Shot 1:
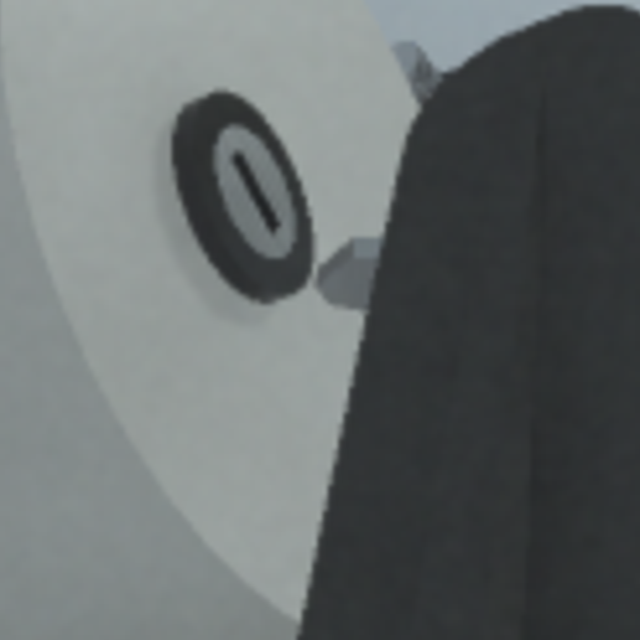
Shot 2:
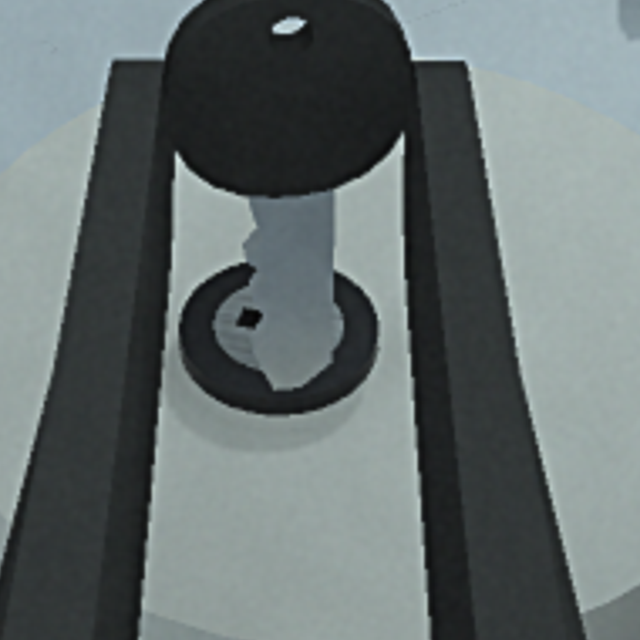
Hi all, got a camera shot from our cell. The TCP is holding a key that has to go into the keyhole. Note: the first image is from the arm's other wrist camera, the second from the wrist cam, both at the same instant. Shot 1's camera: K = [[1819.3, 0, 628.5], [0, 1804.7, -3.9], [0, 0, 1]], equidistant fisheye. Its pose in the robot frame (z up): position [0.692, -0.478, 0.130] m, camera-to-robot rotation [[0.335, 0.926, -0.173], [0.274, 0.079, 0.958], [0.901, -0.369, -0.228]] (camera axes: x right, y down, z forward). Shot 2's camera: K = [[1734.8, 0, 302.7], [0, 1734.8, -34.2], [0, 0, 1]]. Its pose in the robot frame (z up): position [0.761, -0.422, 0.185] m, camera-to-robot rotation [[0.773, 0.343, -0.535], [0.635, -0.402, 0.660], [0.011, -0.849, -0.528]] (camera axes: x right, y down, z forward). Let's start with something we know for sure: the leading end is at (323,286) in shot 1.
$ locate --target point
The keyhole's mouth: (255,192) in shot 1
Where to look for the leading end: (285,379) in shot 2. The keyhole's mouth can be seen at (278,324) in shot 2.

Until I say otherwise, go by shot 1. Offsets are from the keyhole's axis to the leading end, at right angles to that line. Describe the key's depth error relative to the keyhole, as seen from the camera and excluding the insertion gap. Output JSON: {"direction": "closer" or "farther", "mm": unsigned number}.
{"direction": "closer", "mm": 15.9}
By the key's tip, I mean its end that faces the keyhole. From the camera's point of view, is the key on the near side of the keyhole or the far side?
The near side.
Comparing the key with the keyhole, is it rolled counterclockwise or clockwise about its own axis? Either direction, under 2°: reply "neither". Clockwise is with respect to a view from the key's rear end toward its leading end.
counterclockwise
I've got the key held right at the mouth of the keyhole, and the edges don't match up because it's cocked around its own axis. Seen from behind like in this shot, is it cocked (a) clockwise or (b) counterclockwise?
b
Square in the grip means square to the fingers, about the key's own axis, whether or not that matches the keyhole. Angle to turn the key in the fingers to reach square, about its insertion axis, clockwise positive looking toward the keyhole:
+8°
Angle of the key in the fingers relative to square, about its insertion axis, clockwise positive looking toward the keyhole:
-8°
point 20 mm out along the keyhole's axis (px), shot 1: (421,127)
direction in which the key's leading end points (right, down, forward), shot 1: [-0.90, 0.37, 0.23]
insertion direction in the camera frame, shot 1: [-0.90, 0.37, 0.23]
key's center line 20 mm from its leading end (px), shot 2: (287,228)
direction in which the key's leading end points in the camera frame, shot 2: [-0.01, 0.85, 0.53]
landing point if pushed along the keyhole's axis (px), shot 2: (285,454)
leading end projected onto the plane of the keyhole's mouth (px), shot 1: (228,321)
